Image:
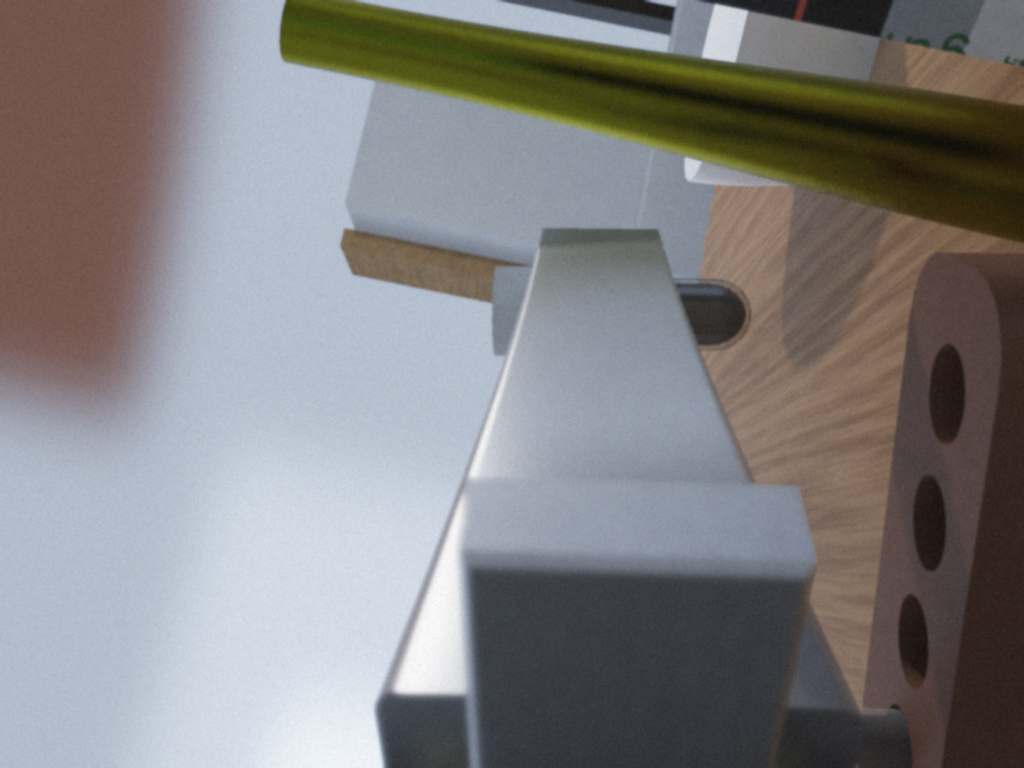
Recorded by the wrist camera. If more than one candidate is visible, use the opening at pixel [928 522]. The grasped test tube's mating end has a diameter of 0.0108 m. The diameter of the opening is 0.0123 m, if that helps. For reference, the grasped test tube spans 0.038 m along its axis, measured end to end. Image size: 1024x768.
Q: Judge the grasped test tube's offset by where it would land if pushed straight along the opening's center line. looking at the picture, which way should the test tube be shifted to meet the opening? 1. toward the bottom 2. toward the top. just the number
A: 1
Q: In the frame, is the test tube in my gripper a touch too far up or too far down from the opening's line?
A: up
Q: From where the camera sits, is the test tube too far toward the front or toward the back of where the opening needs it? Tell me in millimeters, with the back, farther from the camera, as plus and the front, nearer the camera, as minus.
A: +20 mm
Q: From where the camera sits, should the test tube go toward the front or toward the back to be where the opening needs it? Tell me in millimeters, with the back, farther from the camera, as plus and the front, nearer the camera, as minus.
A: -20 mm
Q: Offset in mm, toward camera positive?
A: -20 mm
